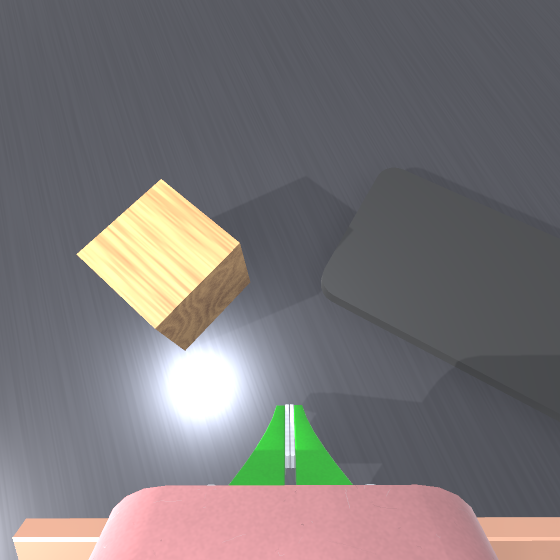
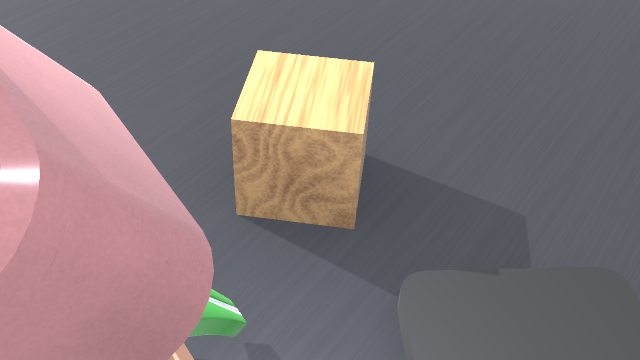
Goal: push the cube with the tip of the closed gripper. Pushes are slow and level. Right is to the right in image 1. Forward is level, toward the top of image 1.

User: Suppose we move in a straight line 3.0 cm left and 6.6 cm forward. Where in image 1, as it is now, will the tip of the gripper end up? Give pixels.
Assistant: (218, 246)

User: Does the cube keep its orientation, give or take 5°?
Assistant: No

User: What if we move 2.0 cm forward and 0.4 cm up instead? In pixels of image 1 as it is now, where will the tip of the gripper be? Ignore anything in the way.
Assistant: (289, 353)
